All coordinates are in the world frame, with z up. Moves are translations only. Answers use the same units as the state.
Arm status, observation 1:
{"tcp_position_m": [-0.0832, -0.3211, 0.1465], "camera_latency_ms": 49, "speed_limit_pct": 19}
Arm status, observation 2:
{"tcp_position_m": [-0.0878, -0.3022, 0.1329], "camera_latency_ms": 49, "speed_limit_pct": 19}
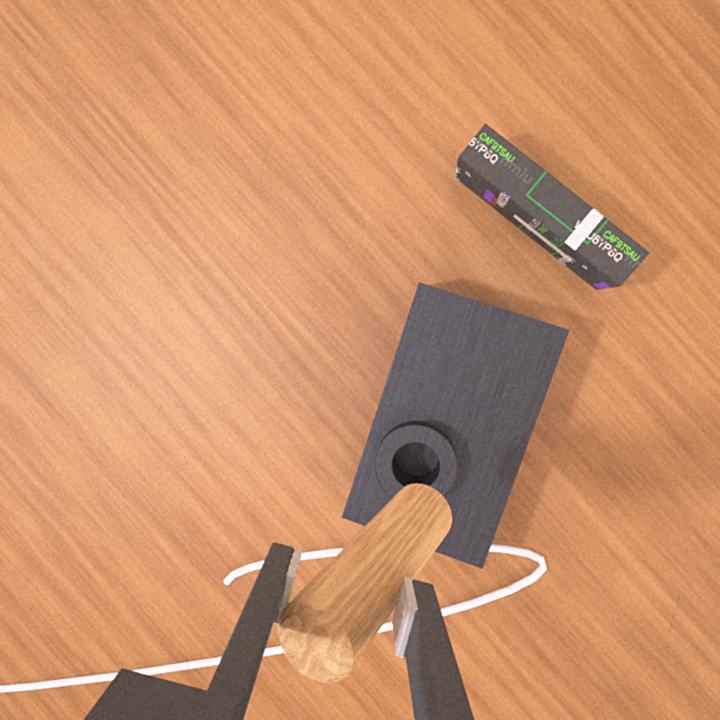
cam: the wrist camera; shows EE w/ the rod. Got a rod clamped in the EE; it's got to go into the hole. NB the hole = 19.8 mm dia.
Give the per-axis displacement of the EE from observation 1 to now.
[-0.0046, 0.0189, -0.0136]
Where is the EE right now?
[-0.0878, -0.3022, 0.1329]
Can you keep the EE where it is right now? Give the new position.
[-0.0878, -0.3022, 0.1329]
